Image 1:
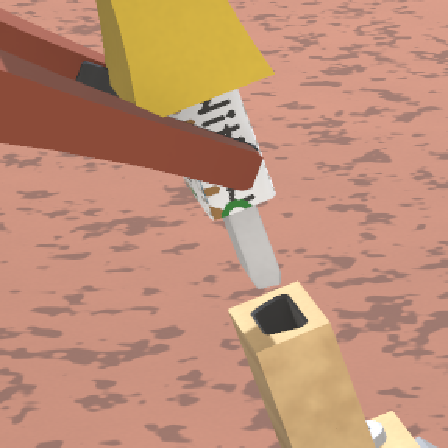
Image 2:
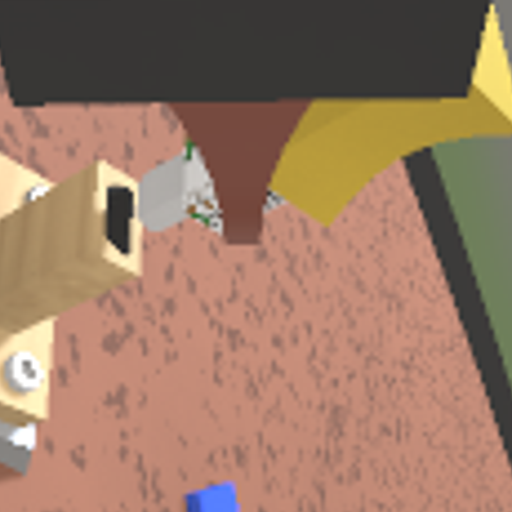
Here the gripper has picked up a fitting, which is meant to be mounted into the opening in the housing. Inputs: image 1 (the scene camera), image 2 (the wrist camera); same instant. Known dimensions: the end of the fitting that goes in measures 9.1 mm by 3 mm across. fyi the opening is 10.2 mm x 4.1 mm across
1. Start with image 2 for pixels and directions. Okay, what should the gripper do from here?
It's lined up and straight, so guide it straight in.
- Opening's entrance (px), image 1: [277, 315]
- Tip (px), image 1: [263, 277]
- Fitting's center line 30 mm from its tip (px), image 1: [165, 16]
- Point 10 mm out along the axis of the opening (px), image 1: [246, 233]
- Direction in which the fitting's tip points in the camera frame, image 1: [0.28, 0.87, 0.41]
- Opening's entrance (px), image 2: [119, 216]
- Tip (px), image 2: [144, 203]
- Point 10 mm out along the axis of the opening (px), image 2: [173, 187]
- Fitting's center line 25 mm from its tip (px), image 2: [296, 121]
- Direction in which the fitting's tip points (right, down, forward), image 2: [-0.75, 0.41, 0.51]
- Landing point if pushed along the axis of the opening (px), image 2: [119, 216]
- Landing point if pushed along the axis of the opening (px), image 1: [277, 315]
